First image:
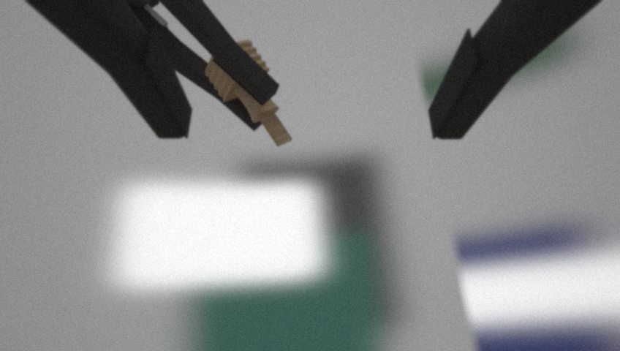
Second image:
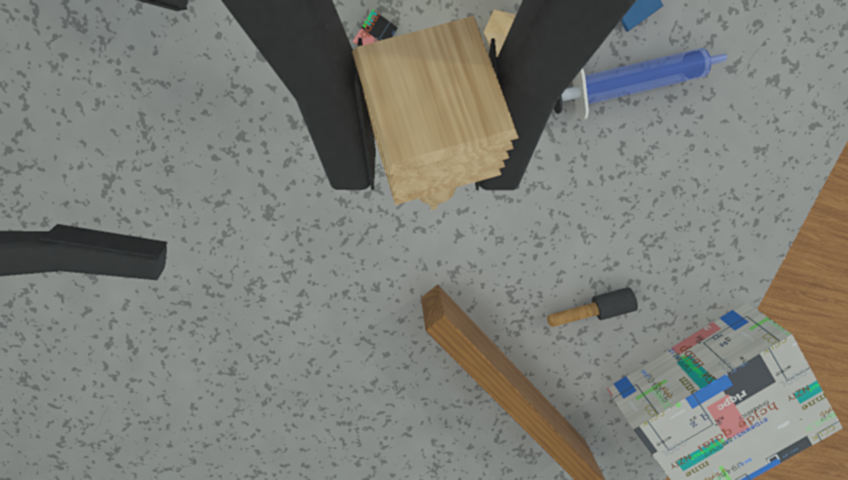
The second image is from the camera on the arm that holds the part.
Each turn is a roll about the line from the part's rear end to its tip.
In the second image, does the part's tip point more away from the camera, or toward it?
away
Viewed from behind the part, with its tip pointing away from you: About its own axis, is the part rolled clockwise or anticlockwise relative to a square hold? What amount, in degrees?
17 degrees anticlockwise
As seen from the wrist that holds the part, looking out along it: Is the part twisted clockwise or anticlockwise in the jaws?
anticlockwise
